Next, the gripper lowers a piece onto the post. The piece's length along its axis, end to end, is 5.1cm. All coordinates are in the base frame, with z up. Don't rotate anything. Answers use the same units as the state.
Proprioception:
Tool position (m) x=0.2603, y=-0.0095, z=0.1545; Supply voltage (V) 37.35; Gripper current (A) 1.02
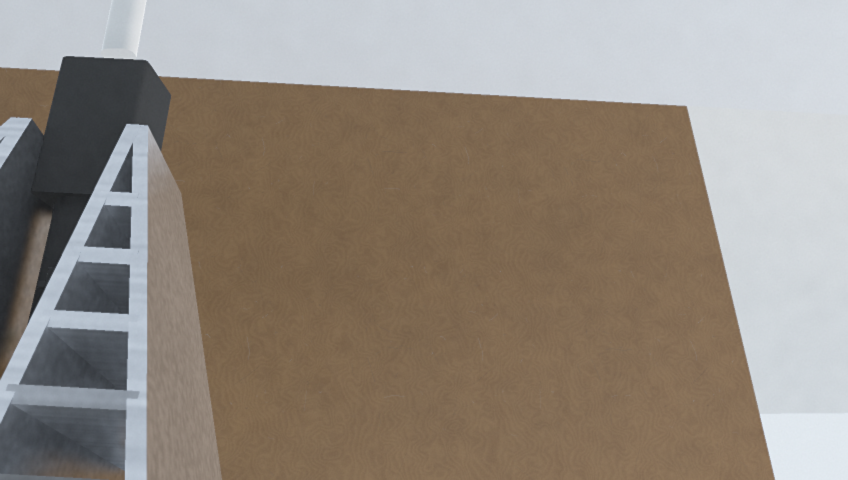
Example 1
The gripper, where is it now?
x=0.2603, y=-0.0095, z=0.1545
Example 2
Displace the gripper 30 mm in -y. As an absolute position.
x=0.2603, y=-0.0395, z=0.1545
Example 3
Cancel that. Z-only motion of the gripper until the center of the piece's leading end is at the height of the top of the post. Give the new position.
x=0.2603, y=-0.0095, z=0.1474
